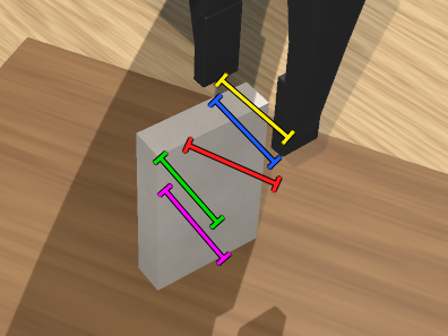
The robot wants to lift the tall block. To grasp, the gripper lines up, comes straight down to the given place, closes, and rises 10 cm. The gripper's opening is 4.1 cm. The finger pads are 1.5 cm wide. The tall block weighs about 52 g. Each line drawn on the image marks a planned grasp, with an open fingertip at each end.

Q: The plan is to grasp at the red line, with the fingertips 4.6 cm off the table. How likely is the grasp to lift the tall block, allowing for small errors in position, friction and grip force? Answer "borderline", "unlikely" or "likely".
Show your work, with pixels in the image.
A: Open fingertips: [187, 145] and [276, 184]
Way in: clear.
The fingers overlap it by 3.4 cm from their tips.
Width at the pads: 2.1 cm
Once gripped, the pads press on it head-on.
Weight: about 52 g
Center of mass: [200, 189], 1.5 cm horizontally from the middle of where it's gripped
The pads can hold that.
Answer: likely
